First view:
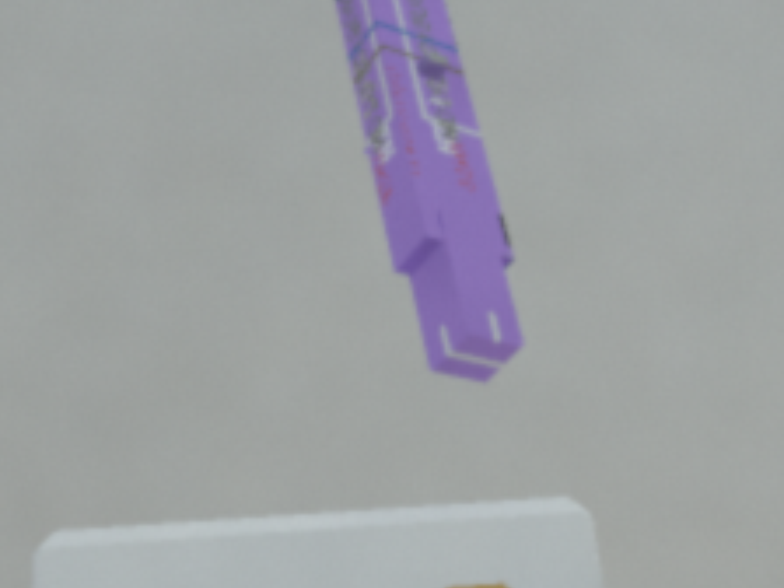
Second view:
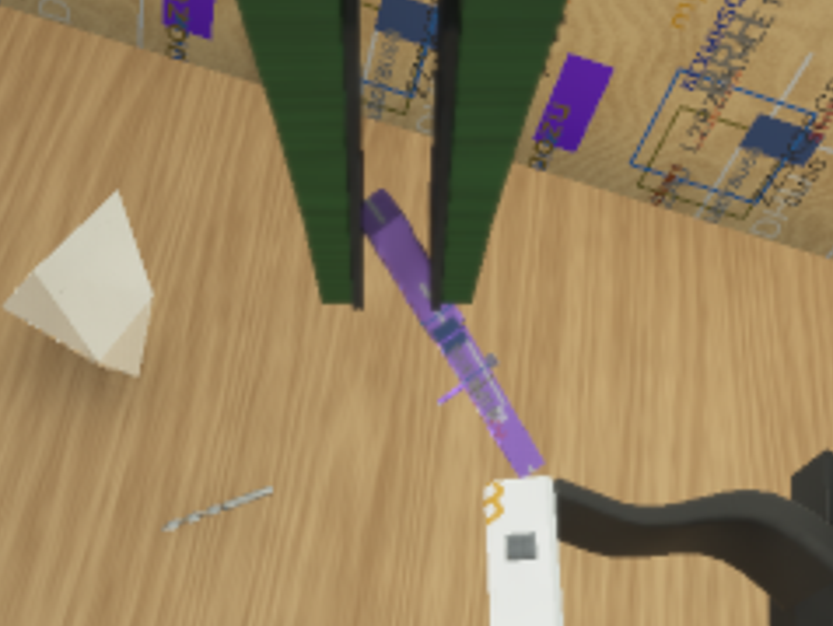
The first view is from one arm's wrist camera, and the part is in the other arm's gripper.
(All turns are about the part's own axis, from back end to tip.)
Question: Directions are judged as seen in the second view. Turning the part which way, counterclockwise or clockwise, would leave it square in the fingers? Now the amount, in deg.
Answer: 26° clockwise

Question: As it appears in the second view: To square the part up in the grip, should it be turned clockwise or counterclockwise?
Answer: clockwise

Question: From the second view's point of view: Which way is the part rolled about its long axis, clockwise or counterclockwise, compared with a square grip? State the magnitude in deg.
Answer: 26° counterclockwise
